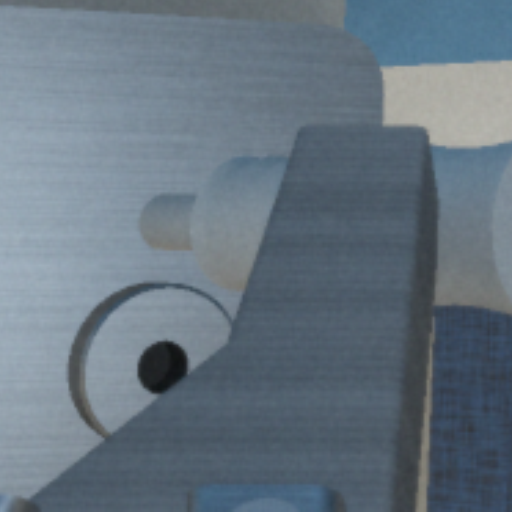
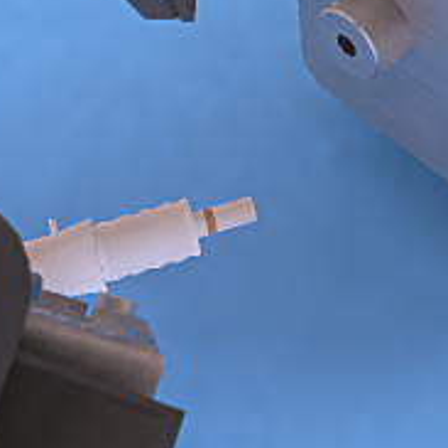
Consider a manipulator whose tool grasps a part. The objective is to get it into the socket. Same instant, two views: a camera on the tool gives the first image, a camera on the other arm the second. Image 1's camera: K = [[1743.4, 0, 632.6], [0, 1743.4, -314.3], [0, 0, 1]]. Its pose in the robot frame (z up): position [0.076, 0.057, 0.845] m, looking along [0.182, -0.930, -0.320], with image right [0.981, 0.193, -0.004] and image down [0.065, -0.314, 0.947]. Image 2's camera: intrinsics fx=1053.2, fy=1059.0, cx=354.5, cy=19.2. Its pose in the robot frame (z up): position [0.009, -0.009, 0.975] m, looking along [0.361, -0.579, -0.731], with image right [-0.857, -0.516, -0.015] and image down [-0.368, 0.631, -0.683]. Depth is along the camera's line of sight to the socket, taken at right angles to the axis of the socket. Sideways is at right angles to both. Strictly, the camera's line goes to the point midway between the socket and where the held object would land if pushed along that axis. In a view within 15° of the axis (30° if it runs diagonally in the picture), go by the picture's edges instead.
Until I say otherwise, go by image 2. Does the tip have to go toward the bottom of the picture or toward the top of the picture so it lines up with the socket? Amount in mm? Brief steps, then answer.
Tip at (253, 208), socket at (346, 45)
Gap along the axis ≈ 26.0 mm
Pushed straight in, it lands at (371, 107)
Its miss has a component of 63.3 px toward the bottom of the picture
Scale that way ≈ 6.33 px/mm
Offset = 63.3 / 6.33 = 10.0 mm
So: up, 10.0 mm
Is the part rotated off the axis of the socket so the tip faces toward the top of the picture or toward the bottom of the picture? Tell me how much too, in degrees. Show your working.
Tip at (253, 208)
20 mm back along its center line: (120, 247)
If it were straight, that would be at (148, 298)
The difference has a component of 56.7 px toward the top of the picture
At about 7.06 px/mm, that's 56.7 / 7.06 = 8.0 mm
Its back end leans asin(8.0 / 20) = 24° that way, so its tip points toward the bottom of the picture
So: down, 24°
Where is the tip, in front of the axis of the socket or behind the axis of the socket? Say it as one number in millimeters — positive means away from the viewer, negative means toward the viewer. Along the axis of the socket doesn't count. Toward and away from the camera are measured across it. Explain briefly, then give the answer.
Tip at (253, 208), socket at (346, 45)
Gap along the axis ≈ 26.0 mm
Pushed straight in, it lands at (371, 107)
Its miss has a component of 19.3 px away from the viewer
Scale that way ≈ 2.92 px/mm
Offset = 19.3 / 2.92 = 6.6 mm
So: 6.6
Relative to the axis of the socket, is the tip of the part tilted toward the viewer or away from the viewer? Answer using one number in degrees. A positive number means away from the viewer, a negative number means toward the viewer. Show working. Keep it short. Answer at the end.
If it were straight, the part would be seen about 71° from end-on
It's seen about 84° from end-on
Its back end leans 84 - 71 = 13° away from the viewer, so its tip points toward the viewer
So: -13
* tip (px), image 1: (160, 221)
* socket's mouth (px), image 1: (163, 367)
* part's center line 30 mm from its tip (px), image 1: (464, 225)
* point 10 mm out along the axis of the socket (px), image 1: (184, 373)
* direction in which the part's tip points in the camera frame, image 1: [-0.77, 0.18, 0.61]
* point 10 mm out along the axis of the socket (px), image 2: (301, 82)
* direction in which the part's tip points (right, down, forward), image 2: [0.94, -0.24, 0.24]
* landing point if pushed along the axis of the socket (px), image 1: (109, 229)
